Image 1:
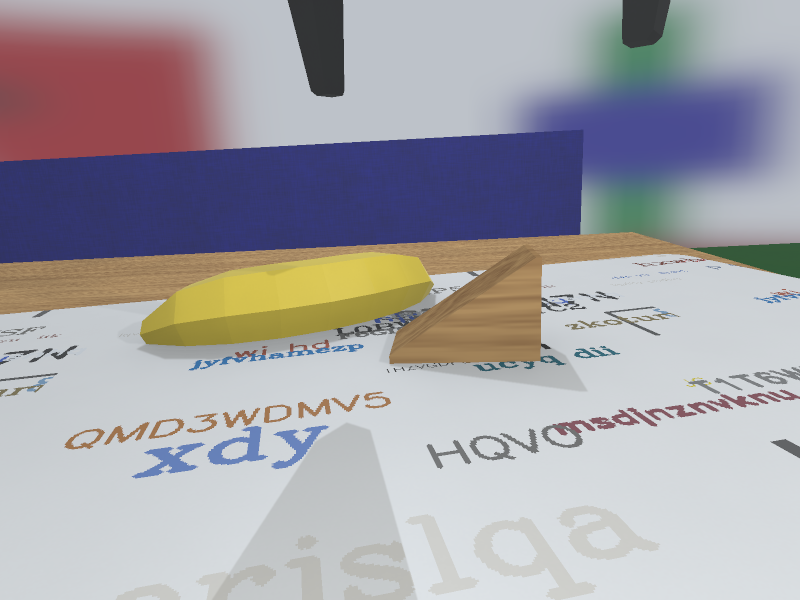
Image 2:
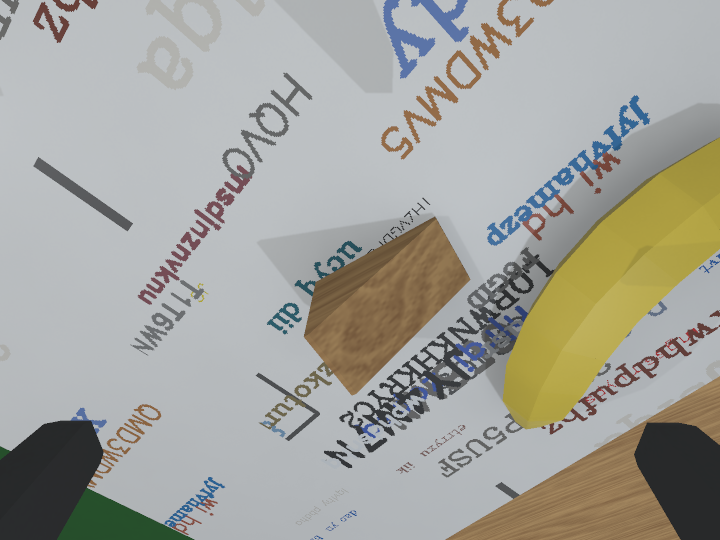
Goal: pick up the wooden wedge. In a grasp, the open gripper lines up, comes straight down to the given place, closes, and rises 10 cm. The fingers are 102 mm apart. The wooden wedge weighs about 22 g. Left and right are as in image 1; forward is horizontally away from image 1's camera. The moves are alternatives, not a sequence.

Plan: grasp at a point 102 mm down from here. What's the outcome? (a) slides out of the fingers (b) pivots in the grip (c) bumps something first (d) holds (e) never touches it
c

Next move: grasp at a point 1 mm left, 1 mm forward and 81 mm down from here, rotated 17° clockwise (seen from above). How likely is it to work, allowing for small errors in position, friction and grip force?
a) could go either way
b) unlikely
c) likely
b
